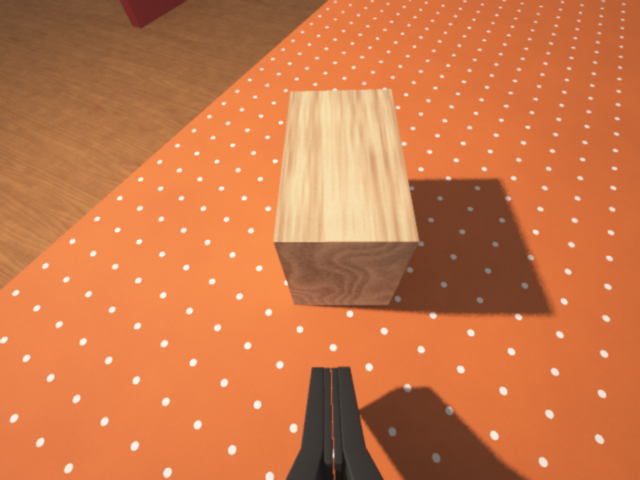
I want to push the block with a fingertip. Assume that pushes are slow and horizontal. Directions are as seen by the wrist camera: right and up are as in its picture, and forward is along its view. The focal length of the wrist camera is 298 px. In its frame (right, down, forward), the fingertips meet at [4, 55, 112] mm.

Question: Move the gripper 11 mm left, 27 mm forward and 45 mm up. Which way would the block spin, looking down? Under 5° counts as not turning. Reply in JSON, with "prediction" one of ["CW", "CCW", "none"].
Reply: {"prediction": "CW"}

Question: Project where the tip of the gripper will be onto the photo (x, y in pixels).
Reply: [305, 262]

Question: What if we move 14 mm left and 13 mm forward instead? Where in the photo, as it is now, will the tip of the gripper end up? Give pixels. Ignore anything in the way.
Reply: [297, 370]

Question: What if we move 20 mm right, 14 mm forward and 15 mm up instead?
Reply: [376, 334]
